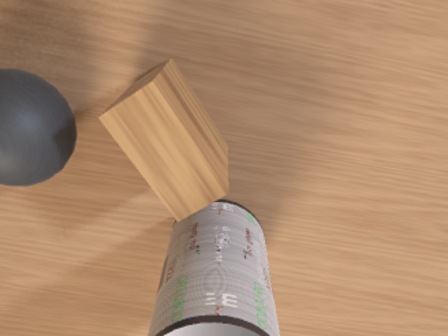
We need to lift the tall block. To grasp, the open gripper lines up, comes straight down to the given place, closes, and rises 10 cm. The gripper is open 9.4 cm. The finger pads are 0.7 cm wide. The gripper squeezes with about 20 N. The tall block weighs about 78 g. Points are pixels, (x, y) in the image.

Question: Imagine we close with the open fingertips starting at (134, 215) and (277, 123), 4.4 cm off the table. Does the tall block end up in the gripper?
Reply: Yes
